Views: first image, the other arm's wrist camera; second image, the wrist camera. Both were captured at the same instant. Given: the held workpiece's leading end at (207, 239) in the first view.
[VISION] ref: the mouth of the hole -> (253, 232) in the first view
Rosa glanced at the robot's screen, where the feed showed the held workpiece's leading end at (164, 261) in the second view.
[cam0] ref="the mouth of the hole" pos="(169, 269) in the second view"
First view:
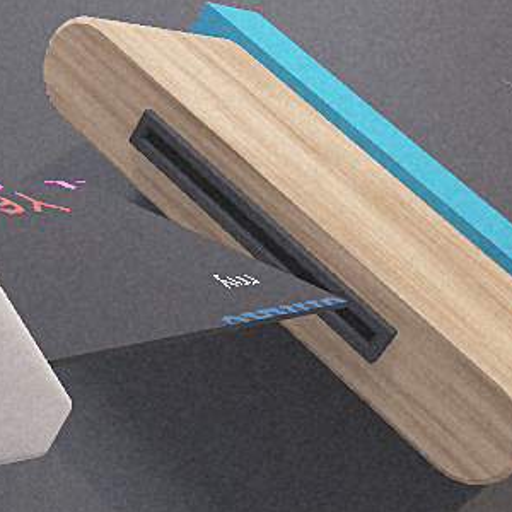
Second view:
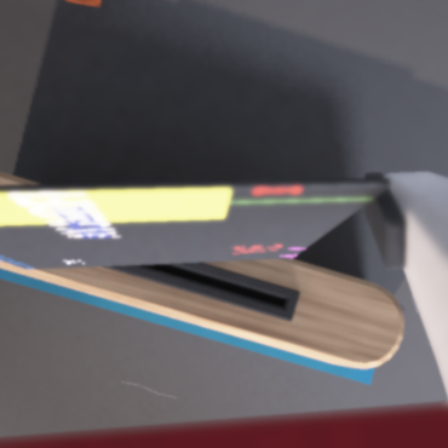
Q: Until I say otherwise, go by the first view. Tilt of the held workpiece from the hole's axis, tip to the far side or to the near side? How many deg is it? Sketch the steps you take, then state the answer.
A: If it were straight, the held workpiece would be seen about 35° from end-on
It's seen about 38° from end-on
Its rear end leans 38 - 35 = 3° to the far side, so its tip points to the near side
Answer: near side, 3°
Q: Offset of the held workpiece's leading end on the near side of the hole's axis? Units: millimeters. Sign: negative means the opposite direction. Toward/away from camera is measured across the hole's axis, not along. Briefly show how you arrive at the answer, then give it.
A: Tip at (207, 239), hole at (253, 232)
Gap along the axis ≈ 13.2 mm
Pushed straight in, it lands at (251, 232)
Its miss has a component of 1.6 px to the far side
Scale that way ≈ 5.0 px/mm
Offset = 1.6 / 5.0 = 0.3 mm
Answer: -0.3
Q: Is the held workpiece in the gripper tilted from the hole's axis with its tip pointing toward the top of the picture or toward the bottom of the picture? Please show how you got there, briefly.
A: Tip at (207, 239)
30 mm back along its center line: (67, 249)
If it were straight, that would be at (76, 260)
The difference has a component of 12.3 px toward the top of the picture
At about 7.67 px/mm, that's 12.3 / 7.67 = 1.6 mm
Its rear end leans asin(1.6 / 30) = 3° that way, so its tip points toward the bottom of the picture
Answer: down
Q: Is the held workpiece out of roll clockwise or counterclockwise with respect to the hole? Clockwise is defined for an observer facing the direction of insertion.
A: counterclockwise
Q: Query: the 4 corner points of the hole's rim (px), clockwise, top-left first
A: (149, 129), (372, 333), (366, 342), (143, 139)
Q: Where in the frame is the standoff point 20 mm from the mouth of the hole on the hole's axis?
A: (183, 243)
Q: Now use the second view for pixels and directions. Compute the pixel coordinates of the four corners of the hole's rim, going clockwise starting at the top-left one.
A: (54, 230), (285, 298), (283, 307), (50, 239)
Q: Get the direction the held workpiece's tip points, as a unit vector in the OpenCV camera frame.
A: [-0.22, 0.23, 0.95]
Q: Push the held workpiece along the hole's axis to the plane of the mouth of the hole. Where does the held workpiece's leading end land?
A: (170, 268)
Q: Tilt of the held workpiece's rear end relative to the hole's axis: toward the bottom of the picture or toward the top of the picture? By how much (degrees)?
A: down, 1°
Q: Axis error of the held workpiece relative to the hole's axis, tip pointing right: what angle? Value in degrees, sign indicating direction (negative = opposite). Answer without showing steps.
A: -4
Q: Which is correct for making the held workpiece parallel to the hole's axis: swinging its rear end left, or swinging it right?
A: left
